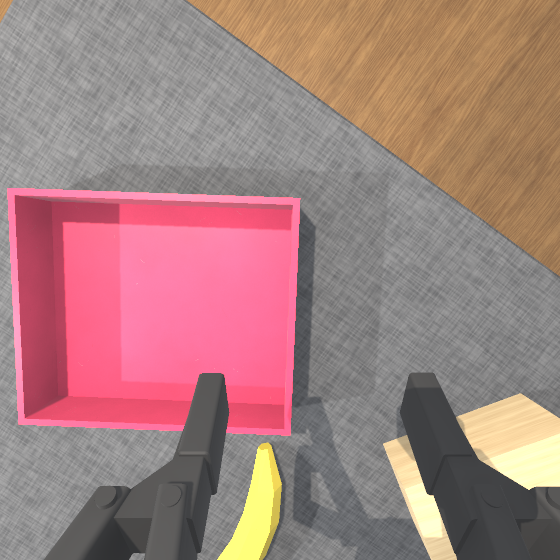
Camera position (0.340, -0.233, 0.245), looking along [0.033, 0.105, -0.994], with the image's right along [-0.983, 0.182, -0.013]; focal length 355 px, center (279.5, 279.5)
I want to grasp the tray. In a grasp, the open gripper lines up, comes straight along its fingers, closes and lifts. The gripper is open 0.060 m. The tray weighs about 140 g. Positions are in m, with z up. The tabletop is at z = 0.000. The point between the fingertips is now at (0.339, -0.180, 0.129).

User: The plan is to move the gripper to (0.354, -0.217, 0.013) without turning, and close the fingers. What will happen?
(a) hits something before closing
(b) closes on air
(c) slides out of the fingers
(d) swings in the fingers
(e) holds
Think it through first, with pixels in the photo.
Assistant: Open fingertips: (221, 269) and (312, 269)
Their height above the table: 0.013 m
Way in: clear.
The fingers overlap it by 0.029 m from their tips.
Width at the pads: 0.003 m
Once gripped, the pads press on it head-on.
Weight: about 140 g
Center of mass: (167, 308)
The pads can hold that.
Answer: e

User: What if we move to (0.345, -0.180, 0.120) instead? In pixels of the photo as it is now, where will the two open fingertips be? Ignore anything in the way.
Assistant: (214, 386) and (378, 386)

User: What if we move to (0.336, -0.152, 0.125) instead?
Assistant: (250, 461) and (417, 461)

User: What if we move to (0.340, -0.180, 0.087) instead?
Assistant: (238, 355) and (370, 355)

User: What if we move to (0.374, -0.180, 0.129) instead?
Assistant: (127, 411) and (301, 410)

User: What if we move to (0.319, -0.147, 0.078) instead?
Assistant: (295, 406) and (418, 406)

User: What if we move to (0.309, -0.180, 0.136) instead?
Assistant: (314, 387) and (504, 387)

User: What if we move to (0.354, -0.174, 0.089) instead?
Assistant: (210, 376) and (342, 375)

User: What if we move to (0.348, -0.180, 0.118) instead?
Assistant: (207, 385) and (369, 385)
